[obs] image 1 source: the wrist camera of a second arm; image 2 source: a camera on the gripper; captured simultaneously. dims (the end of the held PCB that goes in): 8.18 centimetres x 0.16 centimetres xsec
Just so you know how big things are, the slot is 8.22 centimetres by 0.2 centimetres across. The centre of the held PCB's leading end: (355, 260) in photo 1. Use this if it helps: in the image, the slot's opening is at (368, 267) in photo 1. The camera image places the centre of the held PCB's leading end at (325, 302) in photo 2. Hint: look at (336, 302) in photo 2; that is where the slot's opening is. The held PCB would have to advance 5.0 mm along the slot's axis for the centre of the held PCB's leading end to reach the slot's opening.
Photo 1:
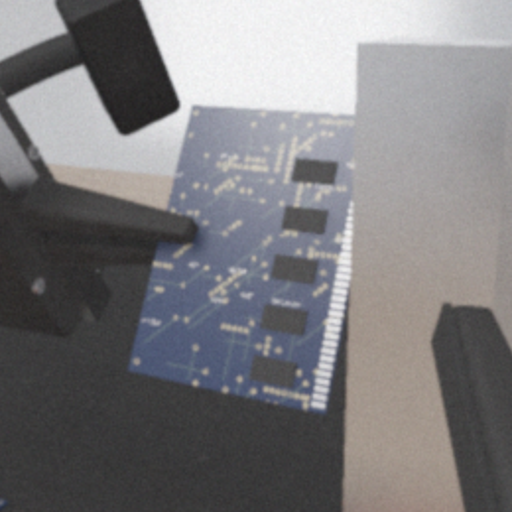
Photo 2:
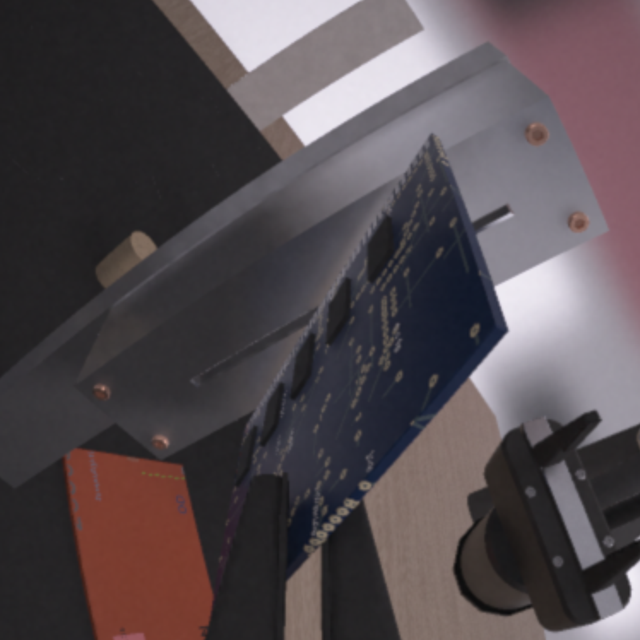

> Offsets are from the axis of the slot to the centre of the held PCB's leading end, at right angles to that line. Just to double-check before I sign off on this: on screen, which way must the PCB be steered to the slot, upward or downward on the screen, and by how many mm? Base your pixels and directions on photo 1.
Downward, 1.2 mm
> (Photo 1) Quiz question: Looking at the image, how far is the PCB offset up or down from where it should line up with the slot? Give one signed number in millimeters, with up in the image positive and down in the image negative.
+1.2 mm
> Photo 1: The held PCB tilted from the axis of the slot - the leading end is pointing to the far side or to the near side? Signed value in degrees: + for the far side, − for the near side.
-2
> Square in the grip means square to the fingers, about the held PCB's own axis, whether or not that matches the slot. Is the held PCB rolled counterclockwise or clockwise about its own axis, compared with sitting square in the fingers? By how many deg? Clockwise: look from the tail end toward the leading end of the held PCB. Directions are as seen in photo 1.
25° clockwise
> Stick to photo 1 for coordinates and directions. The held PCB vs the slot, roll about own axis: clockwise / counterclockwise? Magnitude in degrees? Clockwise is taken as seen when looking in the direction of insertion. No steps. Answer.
28° counterclockwise
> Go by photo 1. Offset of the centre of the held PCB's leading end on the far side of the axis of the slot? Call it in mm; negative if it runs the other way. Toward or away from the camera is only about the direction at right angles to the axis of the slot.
+3.6
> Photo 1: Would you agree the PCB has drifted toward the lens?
No
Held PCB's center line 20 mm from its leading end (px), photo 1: (287, 251)
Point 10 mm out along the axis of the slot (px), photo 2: (335, 329)
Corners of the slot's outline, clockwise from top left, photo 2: (197, 378), (500, 209), (504, 217), (202, 383)
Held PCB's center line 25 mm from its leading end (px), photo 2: (318, 379)
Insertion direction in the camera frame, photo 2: [-0.02, -0.69, 0.73]
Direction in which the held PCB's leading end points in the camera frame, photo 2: [0.01, -0.67, 0.74]
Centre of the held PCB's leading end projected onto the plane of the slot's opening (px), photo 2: (326, 289)
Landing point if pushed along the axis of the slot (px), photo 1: (373, 263)
